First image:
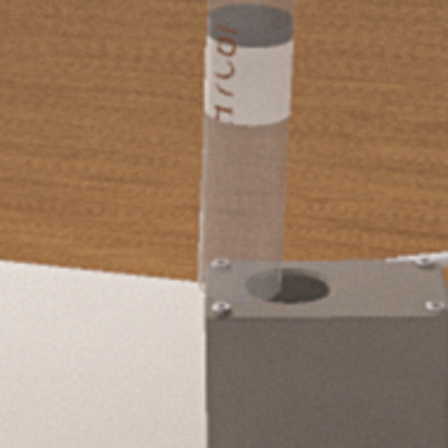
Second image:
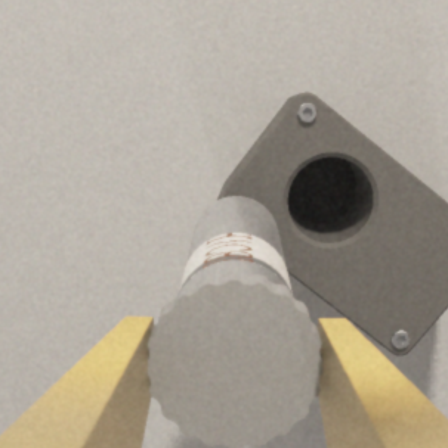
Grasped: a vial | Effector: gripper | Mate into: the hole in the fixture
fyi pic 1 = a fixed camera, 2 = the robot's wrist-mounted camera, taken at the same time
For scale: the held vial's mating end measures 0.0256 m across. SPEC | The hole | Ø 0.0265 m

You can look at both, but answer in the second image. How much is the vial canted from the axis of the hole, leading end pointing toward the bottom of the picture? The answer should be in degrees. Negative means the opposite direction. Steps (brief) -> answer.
Leading end at (236, 238)
50 mm back along its center line: (235, 277)
If it were straight, that would be at (232, 265)
The difference has a component of 11.3 px toward the bottom of the picture
At about 3.97 px/mm, that's 11.3 / 3.97 = 2.8 mm
Its tail end leans asin(2.8 / 50) = 3° that way, so its leading end points toward the top of the picture
So: -3
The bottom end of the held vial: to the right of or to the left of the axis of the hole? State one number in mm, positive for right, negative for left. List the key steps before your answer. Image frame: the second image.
Leading end at (236, 238), hole at (330, 201)
Gap along the axis ≈ 10.1 mm
Pushed straight in, it lands at (236, 233)
Its miss has a component of 93.6 px left
Scale that way ≈ 3.24 px/mm
Offset = 93.6 / 3.24 = 28.9 mm
So: -28.9
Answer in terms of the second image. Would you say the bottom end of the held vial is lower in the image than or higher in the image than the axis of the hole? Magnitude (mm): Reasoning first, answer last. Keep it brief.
Leading end at (236, 238), hole at (330, 201)
Gap along the axis ≈ 10.1 mm
Pushed straight in, it lands at (236, 233)
Its miss has a component of 32.9 px toward the bottom of the picture
Scale that way ≈ 3.24 px/mm
Offset = 32.9 / 3.24 = 10.2 mm
So: 10.2 mm lower
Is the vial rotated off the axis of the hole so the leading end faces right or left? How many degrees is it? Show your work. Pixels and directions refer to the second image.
Leading end at (236, 238)
50 mm back along its center line: (235, 277)
If it were straight, that would be at (232, 265)
The difference has a component of 3.6 px right
At about 4.02 px/mm, that's 3.6 / 4.02 = 0.9 mm
Its tail end leans asin(0.9 / 50) = 1° that way, so its leading end points left
So: 1° left
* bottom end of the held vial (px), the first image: (239, 288)
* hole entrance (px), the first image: (290, 285)
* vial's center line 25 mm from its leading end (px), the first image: (242, 213)
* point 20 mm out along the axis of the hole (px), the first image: (289, 227)
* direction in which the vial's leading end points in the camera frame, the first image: [-0.03, 0.95, 0.32]
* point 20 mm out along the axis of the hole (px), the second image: (336, 207)
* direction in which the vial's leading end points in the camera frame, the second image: [0.01, -0.32, 0.95]
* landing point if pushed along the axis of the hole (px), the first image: (239, 318)
